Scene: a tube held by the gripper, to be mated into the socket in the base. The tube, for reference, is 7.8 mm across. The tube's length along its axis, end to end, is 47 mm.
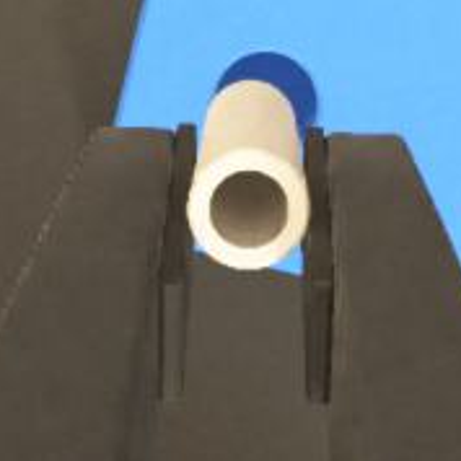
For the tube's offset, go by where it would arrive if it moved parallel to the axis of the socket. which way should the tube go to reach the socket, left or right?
right
